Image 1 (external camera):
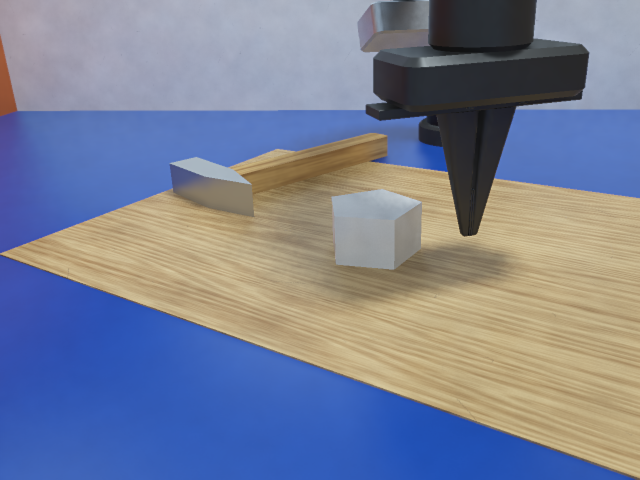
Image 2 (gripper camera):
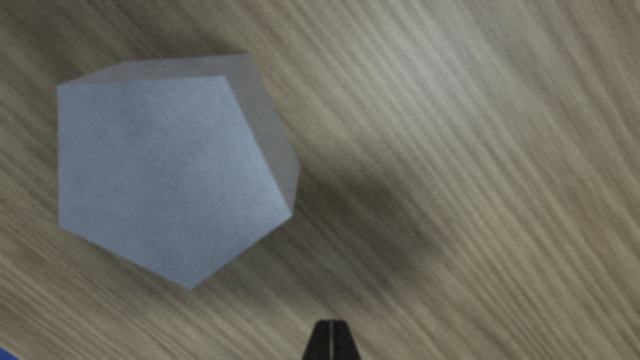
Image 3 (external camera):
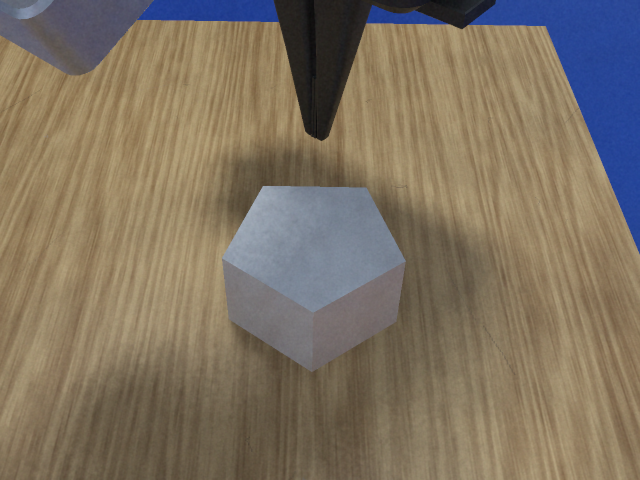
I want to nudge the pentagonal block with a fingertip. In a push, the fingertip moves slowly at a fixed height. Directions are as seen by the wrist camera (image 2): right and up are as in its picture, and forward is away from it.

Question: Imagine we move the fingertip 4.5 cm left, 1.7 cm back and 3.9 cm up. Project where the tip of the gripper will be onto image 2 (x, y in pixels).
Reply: (184, 213)

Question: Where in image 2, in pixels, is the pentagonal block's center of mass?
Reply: (186, 161)

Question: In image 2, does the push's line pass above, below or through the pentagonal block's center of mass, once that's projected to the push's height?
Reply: Below it

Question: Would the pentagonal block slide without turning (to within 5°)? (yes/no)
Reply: no

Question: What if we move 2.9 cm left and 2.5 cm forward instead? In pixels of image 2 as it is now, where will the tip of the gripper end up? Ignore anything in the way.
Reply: (256, 302)

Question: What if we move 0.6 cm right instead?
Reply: (348, 324)

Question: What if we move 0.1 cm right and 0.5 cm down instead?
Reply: (334, 337)
